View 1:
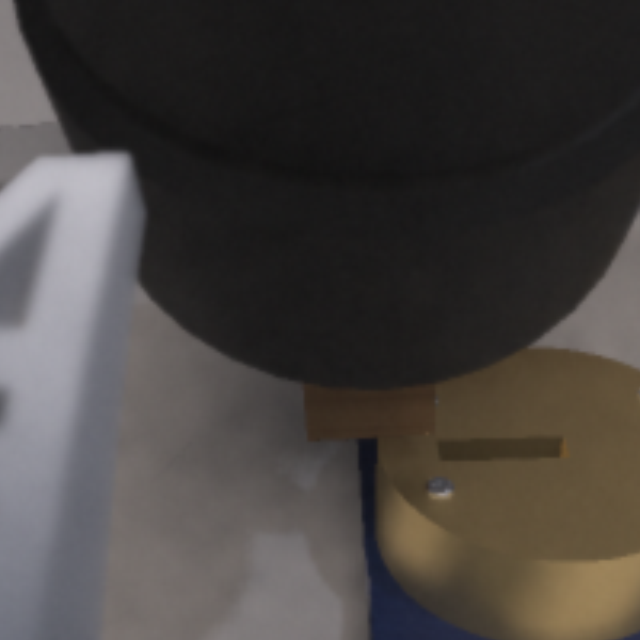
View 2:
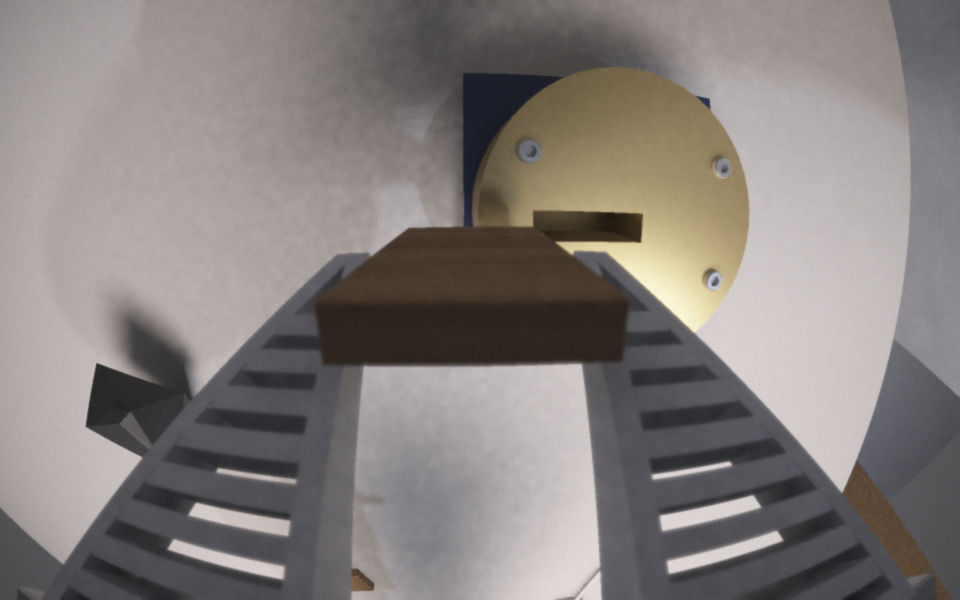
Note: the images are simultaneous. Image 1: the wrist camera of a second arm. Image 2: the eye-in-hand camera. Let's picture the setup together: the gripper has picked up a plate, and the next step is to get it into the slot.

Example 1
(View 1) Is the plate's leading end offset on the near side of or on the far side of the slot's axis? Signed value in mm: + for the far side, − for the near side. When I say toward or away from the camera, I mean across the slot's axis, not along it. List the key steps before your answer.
View 1: tip at [370, 430], slot at [503, 448]
View 2: tip at [471, 239], slot at [590, 226]
Let g be the gap along the axis, d the offset away from view 1's camera, and s the offset to the right in view 1
s ≈ -27.8 mm
In view 1 it looks 0.9 mm out along the axis: 0.79 g + 0.61 d + 0.04 s = 0.9
In view 2 it looks 10.4 mm across the axis (down is positive): -0.99 d - 0.16 s = 10.4
Solving: g = 7.2 mm, d = -6.0 mm
Answer: -6.0
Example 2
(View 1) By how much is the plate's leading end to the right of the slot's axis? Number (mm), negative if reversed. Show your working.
Tip at [370, 430], slot at [503, 448]
Gap along the axis ≈ 7.4 mm
Pushed straight in, it lands at [370, 458]
Its miss has a component of 132.1 px left
Scale that way ≈ 4.76 px/mm
Offset = 132.1 / 4.76 = 27.8 mm
Answer: -27.8
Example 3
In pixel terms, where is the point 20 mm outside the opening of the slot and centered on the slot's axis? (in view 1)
[511, 371]
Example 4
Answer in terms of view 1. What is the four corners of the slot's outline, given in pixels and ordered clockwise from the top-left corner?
[436, 440], [563, 436], [570, 457], [440, 461]
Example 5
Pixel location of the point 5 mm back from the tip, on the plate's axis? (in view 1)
[370, 410]
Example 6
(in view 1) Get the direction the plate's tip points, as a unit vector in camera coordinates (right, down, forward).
[0.01, 0.86, 0.50]
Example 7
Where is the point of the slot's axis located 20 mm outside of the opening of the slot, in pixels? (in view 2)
[623, 238]
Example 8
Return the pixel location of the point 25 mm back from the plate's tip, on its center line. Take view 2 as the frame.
[471, 262]
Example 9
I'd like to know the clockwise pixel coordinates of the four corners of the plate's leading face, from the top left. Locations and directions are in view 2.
[408, 227], [533, 226], [533, 253], [409, 254]
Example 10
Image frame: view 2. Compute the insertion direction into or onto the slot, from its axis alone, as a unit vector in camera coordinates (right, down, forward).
[-0.07, -0.28, 0.96]
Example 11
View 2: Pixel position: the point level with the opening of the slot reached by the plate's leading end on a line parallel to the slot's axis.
[469, 235]
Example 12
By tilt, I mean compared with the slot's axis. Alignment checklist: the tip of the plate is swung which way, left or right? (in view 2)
right
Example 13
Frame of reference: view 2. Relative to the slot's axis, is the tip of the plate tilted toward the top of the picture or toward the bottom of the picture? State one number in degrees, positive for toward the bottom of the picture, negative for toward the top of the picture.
0
